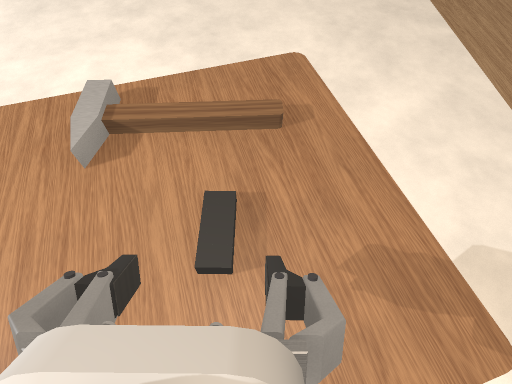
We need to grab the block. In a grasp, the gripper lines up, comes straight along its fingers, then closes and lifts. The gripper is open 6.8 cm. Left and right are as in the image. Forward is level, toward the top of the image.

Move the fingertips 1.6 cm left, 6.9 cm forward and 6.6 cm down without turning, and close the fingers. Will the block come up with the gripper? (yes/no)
yes

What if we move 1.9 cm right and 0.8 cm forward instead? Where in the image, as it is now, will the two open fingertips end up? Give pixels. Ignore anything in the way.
[176, 254] and [298, 255]

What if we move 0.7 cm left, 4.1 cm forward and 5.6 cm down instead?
[166, 241] and [254, 242]

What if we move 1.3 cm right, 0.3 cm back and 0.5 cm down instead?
[164, 277] and [288, 278]

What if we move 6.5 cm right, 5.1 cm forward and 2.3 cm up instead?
[259, 168] and [378, 169]

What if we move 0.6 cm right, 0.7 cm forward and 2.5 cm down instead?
[164, 271] and [272, 272]

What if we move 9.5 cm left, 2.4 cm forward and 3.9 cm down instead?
[29, 253] and [126, 254]

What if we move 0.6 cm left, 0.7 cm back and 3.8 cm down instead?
[147, 299] and [253, 300]
